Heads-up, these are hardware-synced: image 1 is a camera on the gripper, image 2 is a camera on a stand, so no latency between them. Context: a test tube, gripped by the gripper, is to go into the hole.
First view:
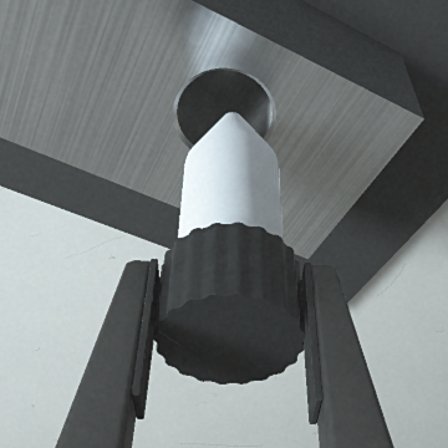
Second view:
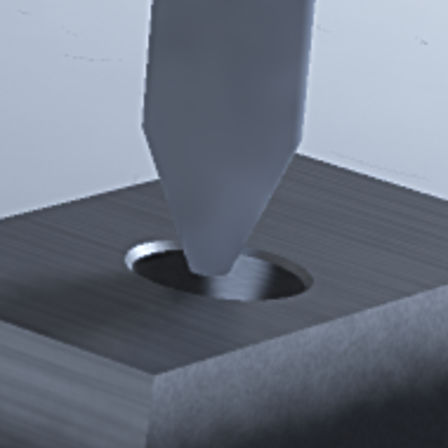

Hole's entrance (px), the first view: (224, 117)
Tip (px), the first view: (232, 121)
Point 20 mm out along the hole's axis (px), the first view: (221, 180)
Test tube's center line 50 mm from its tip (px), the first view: (229, 329)
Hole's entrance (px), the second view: (219, 269)
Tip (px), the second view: (209, 270)
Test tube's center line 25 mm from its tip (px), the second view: (230, 34)
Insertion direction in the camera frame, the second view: [-0.11, 0.92, 0.38]
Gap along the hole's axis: 0.2 mm
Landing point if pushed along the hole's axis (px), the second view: (209, 272)
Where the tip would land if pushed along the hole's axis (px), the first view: (232, 121)

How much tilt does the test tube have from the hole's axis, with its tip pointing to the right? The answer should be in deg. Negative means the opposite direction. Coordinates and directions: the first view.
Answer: -1

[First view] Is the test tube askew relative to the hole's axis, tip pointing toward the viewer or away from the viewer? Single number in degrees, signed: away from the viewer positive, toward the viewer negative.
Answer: -2

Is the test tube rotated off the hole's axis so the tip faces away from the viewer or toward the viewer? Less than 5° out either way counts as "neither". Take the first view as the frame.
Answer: neither

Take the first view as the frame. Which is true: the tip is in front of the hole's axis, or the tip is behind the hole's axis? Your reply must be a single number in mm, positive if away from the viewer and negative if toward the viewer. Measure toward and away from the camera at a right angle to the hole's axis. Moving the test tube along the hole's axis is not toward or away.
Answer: +0.7

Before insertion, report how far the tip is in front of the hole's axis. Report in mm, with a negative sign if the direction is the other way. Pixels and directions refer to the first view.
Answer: -0.7
